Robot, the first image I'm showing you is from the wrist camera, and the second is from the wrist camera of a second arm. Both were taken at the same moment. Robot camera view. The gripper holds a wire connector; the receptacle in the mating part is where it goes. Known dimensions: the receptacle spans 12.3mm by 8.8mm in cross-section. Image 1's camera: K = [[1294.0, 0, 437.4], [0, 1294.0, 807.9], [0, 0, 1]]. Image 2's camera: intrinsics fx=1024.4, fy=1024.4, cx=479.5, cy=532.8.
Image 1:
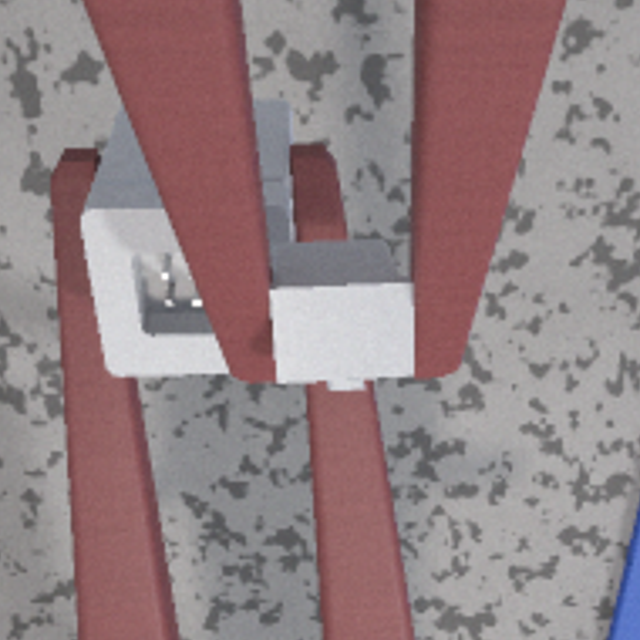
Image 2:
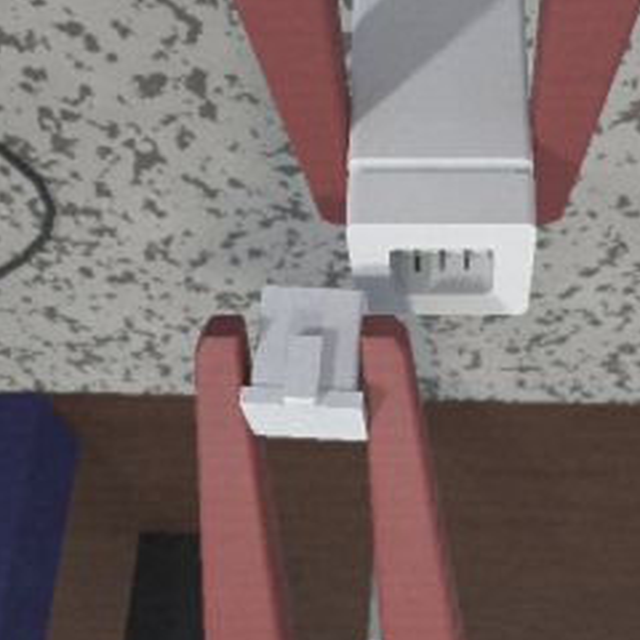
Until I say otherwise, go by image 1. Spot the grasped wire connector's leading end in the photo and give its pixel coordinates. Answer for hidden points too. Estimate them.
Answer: (332, 282)
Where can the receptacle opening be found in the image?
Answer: (194, 294)
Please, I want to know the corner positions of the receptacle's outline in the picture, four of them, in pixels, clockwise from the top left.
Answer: (129, 254), (248, 251), (255, 333), (142, 336)
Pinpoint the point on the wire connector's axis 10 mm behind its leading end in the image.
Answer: (339, 315)
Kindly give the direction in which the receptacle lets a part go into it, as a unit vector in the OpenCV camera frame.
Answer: [-0.07, -0.69, 0.72]
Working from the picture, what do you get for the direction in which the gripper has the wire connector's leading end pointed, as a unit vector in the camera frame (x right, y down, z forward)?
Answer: [-0.14, -0.63, 0.76]
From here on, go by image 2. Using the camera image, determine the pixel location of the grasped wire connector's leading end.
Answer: (318, 304)
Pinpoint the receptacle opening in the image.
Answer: (442, 272)
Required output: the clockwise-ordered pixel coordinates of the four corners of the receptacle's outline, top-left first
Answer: (388, 249), (495, 249), (492, 294), (392, 294)
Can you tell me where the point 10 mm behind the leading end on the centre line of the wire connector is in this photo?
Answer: (310, 380)
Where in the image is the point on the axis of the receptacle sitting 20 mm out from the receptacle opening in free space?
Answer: (443, 422)
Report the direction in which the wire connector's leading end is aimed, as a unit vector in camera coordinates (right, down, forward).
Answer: [0.05, -0.95, 0.30]
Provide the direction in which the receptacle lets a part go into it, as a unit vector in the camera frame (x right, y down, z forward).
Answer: [-0.02, -0.93, 0.37]
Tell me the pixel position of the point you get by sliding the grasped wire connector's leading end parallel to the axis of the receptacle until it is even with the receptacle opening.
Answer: (319, 283)
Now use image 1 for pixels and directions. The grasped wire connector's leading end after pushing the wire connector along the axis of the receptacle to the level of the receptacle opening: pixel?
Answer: (331, 271)
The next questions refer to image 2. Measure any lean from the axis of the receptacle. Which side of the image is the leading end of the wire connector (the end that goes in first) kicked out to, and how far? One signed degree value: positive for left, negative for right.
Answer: -3°
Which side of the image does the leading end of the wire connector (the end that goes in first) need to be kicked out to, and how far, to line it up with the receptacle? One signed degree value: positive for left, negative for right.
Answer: 3°
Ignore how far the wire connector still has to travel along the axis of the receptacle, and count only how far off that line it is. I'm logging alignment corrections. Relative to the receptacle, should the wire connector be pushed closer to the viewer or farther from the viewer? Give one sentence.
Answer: It should be pushed closer to the viewer.
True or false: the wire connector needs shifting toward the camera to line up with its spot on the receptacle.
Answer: True
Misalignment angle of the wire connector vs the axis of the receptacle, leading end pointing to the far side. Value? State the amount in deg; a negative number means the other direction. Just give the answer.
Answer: -4
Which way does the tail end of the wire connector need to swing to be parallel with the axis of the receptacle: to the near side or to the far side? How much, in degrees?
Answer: near side, 4 degrees
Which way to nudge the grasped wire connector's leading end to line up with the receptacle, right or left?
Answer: right
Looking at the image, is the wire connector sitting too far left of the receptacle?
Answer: Yes
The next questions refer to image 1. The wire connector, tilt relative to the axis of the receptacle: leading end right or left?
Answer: left
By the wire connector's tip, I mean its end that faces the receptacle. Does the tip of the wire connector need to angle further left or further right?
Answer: Further right
